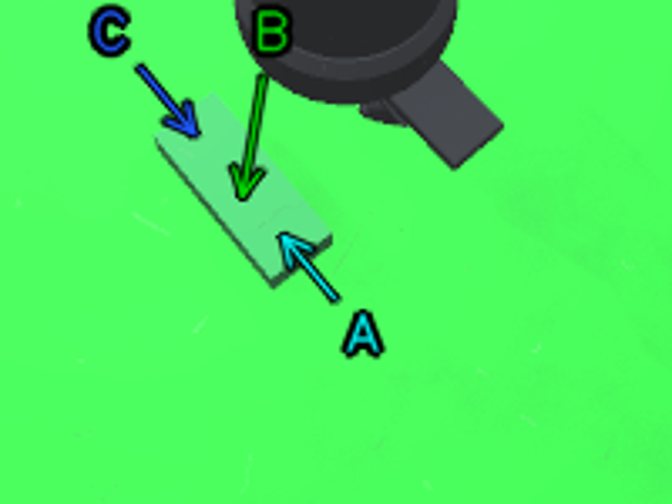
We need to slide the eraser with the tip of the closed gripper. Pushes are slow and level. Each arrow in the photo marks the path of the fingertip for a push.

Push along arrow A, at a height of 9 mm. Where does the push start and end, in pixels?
From (334, 298) to (283, 236)

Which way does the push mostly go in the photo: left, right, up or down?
up

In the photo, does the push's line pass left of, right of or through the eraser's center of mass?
Through it

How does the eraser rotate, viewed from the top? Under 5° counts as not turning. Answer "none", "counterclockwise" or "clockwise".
none
